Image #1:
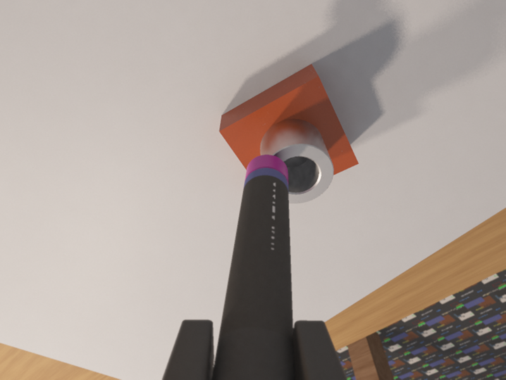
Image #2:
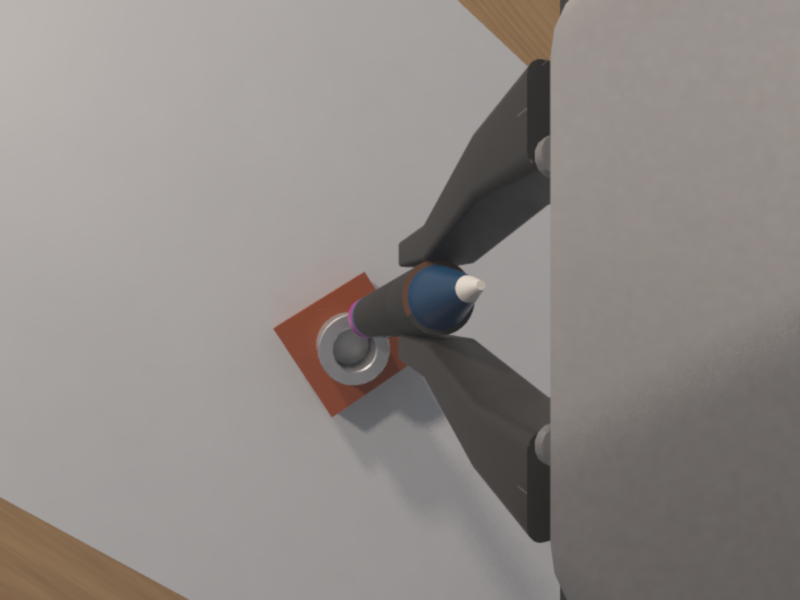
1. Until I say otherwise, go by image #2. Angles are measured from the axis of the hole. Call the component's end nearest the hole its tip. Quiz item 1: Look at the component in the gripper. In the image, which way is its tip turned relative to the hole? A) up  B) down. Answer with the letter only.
B
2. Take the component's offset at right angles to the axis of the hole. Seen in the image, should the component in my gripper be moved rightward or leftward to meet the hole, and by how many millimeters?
Leftward, 5 mm
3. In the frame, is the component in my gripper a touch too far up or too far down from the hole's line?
up
